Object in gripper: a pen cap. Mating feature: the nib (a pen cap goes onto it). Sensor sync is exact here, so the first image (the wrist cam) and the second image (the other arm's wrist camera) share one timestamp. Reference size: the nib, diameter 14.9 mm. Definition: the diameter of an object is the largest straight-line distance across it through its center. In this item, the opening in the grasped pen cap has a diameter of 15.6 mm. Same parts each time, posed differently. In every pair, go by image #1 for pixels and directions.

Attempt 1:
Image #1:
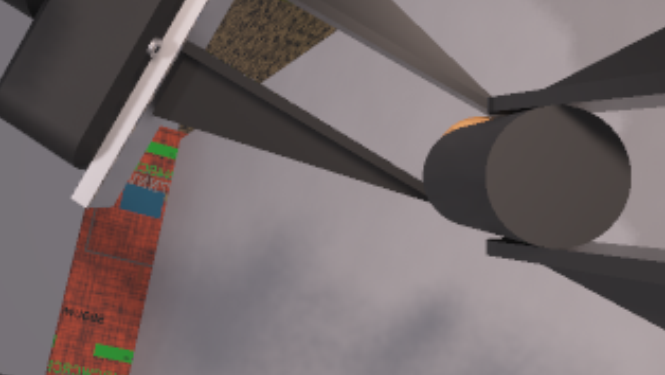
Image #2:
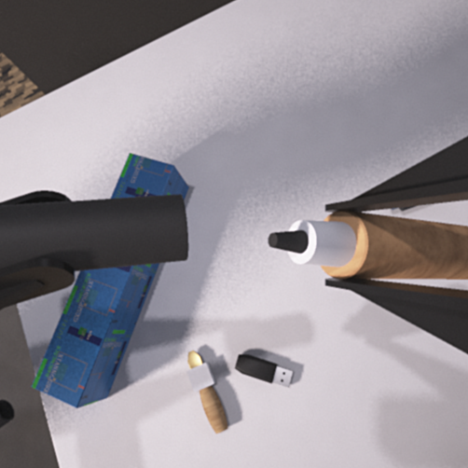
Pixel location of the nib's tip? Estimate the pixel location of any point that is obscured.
(462, 153)

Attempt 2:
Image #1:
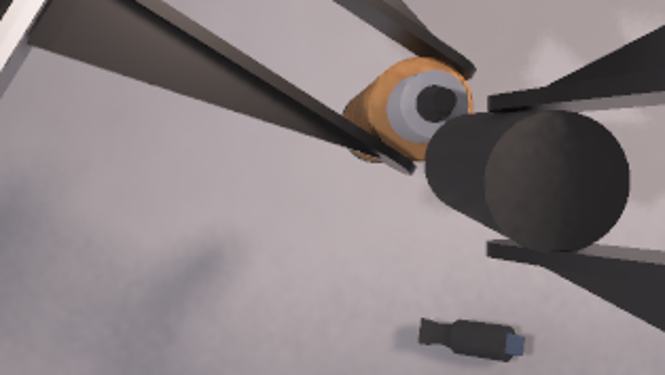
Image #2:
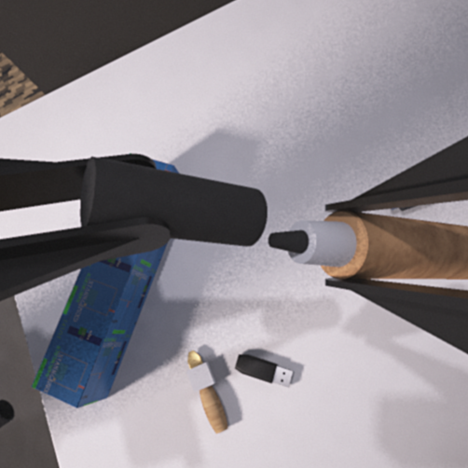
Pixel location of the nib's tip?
(444, 99)
